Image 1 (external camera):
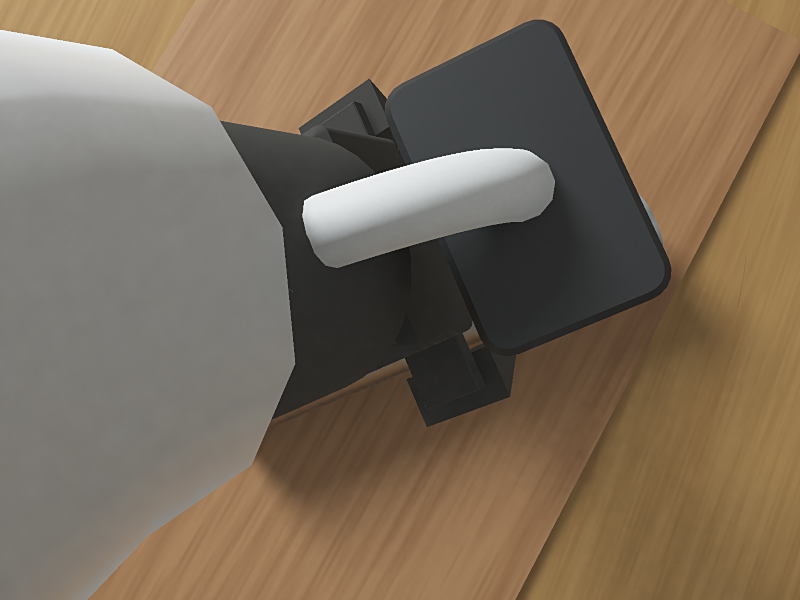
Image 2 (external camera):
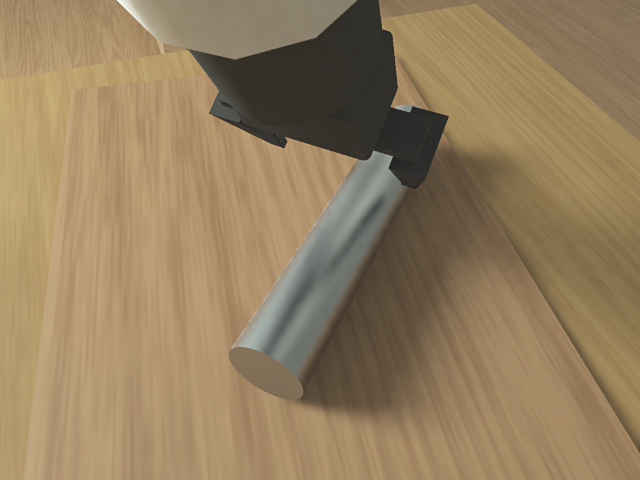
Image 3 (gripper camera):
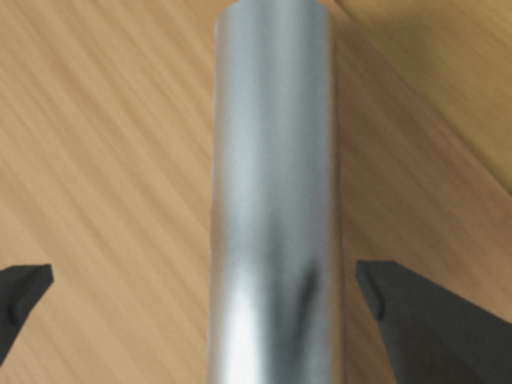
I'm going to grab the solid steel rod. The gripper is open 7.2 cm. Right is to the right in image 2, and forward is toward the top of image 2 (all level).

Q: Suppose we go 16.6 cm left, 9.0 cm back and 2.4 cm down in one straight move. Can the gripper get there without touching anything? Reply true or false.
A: false
